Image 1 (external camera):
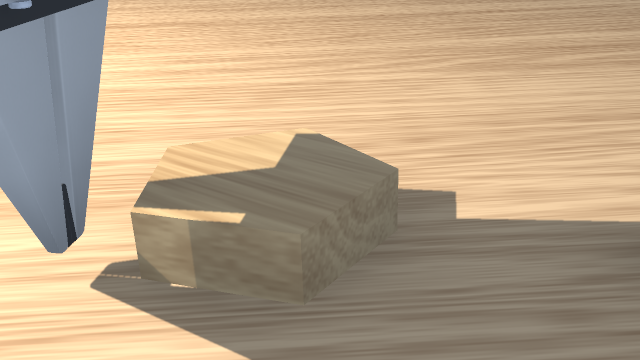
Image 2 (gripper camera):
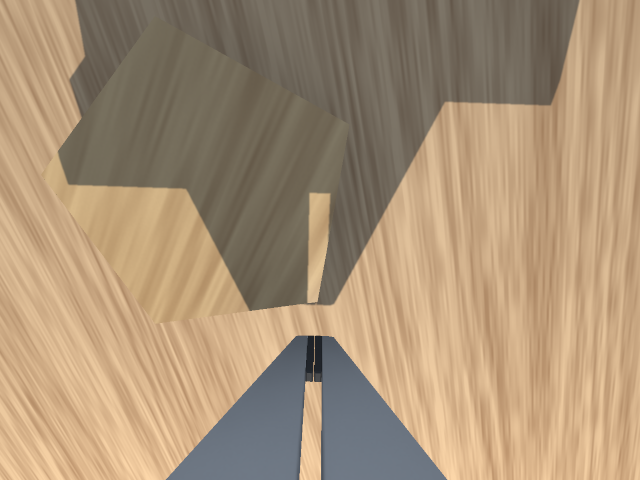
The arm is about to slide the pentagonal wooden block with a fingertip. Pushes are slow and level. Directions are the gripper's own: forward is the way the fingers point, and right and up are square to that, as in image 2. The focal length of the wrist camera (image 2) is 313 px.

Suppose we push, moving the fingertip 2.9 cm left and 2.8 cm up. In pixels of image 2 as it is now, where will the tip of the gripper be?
(232, 268)

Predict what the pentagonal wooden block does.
It slides, and turns clockwise by about 10° (seen from above).

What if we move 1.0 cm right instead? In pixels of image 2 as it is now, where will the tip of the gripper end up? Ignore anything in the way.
(341, 340)

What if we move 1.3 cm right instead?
(351, 340)

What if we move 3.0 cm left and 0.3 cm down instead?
(233, 343)
